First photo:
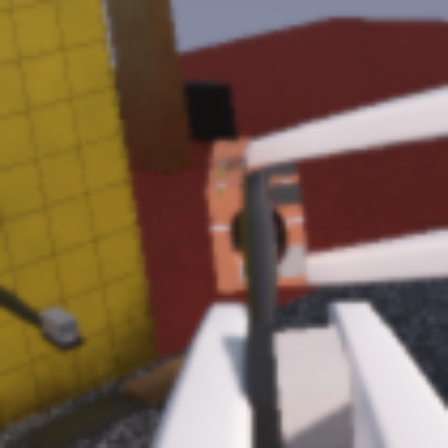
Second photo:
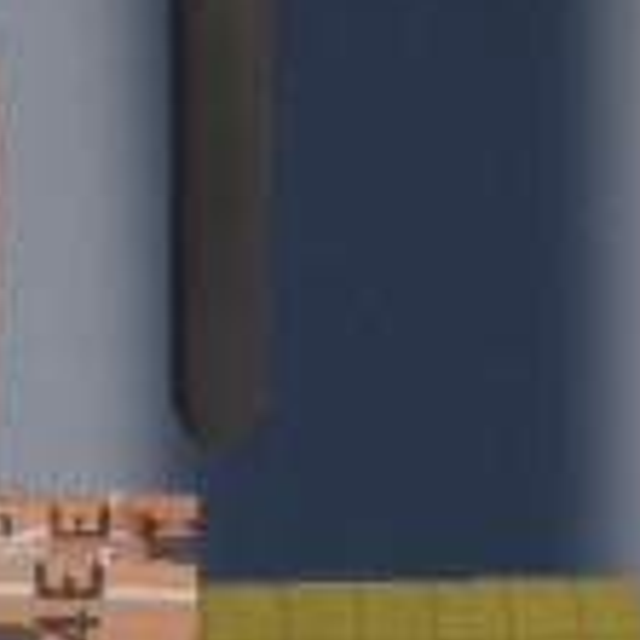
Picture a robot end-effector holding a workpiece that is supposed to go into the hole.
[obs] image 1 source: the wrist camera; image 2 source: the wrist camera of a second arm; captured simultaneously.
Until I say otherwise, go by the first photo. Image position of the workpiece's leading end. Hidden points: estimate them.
[256, 188]
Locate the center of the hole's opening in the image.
[258, 238]
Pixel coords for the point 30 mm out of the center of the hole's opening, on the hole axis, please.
[260, 273]
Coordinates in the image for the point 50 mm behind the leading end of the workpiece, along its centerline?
[259, 247]
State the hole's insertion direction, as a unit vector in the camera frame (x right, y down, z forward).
[0.01, -0.30, 0.96]
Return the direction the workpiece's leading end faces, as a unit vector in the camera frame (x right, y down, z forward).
[0.01, -0.30, 0.95]
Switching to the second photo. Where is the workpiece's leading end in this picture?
[215, 438]
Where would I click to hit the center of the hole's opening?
[79, 524]
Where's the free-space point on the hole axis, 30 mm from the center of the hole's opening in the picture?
[78, 269]
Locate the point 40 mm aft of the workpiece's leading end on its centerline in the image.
[220, 81]
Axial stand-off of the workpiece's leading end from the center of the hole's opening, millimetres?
11.2 mm
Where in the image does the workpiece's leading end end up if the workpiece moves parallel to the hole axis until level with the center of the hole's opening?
[212, 530]
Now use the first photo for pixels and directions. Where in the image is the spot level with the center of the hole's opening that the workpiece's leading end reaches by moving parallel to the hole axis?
[255, 178]
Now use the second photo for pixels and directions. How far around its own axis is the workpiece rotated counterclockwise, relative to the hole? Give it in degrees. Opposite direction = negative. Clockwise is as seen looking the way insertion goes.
0
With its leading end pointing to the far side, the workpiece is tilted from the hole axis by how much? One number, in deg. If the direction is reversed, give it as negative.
0
